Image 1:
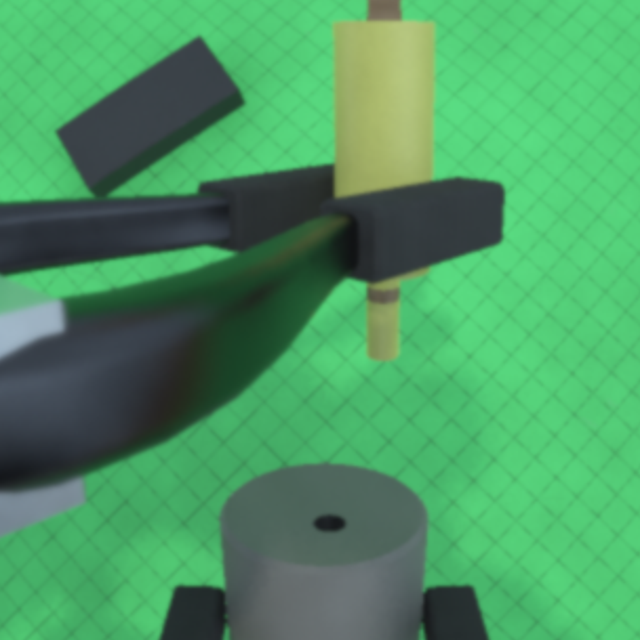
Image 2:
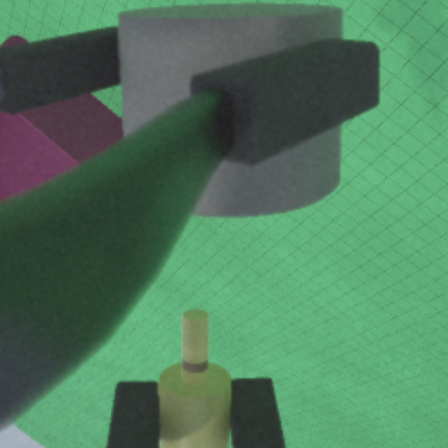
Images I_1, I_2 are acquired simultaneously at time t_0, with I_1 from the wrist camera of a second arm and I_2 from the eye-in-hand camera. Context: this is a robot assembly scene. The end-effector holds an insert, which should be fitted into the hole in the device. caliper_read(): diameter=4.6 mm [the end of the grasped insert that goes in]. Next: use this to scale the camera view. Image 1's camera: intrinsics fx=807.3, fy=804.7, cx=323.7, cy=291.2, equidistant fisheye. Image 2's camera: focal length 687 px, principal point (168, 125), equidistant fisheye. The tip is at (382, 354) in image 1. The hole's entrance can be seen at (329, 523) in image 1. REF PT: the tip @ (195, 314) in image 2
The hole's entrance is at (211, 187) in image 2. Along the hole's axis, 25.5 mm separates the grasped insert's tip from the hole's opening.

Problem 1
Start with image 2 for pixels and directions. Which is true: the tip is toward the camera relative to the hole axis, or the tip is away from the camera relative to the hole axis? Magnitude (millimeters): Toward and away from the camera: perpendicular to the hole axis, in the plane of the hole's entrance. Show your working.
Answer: Image 2: tip at (195, 314), hole at (211, 187)
Image 1: tip at (382, 354), hole at (329, 523)
Let g be the gap along the axis, d the offset away from image 2's camera, and s the offset to the right in image 2
s ≈ -3.0 mm
In image 2 it looks 21.7 mm out along the axis: 0.95 g - 0.31 d = 21.7
In image 1 it looks 23.6 mm out along the axis: 0.84 g + 0.41 d + 0.35 s = 23.6
Solving: g = 25.4 mm, d = 8.0 mm
Answer: 8.0 mm away
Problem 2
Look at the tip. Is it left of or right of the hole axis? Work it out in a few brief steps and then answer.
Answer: Tip at (195, 314), hole at (211, 187)
Gap along the axis ≈ 25.5 mm
Pushed straight in, it lands at (191, 172)
Its miss has a component of 19.7 px left
Scale that way ≈ 6.56 px/mm
Offset = 19.7 / 6.56 = 3.0 mm
Answer: Left
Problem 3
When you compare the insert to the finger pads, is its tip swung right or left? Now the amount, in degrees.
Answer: 1° right
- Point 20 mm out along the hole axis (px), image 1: (329, 402)
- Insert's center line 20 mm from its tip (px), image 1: (383, 216)
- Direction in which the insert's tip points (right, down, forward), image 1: [0.01, 0.95, 0.32]
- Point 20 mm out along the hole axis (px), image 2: (213, 307)
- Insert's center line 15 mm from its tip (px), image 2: (195, 387)
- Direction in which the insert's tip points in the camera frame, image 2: [-0.01, -0.98, -0.19]
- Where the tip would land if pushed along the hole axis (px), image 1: (378, 509)
